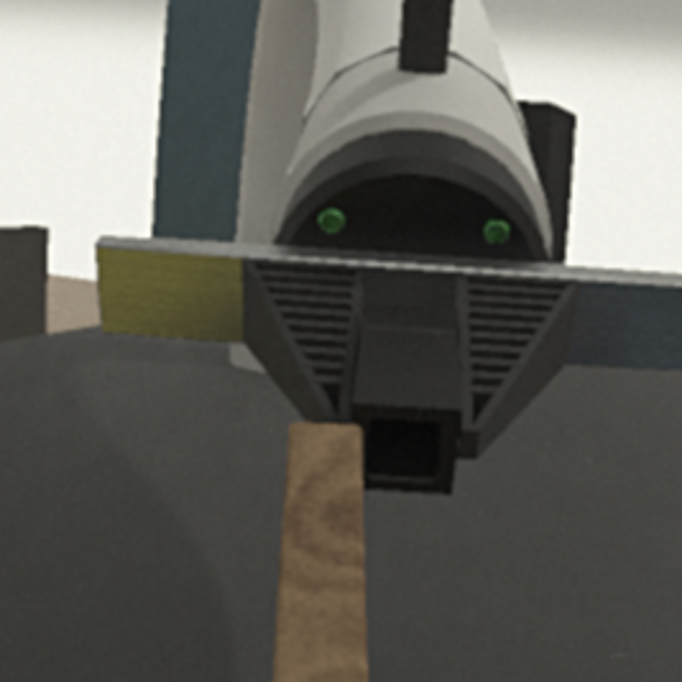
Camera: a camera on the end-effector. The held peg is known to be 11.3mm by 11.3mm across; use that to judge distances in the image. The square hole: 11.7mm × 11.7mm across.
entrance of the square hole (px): (403, 450)
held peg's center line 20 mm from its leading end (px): (321, 536)
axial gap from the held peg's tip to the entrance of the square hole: 1.9 mm
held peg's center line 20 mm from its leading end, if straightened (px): (311, 529)
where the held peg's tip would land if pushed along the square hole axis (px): (324, 441)

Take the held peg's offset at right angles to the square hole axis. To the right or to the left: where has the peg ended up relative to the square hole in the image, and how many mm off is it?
To the left, 12.9 mm

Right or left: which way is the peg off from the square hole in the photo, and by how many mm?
Left, 12.9 mm

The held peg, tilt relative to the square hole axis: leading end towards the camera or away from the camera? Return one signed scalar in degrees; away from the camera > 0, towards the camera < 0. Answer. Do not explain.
-3

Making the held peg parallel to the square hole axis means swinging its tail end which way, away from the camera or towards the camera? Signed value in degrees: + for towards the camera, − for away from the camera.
3
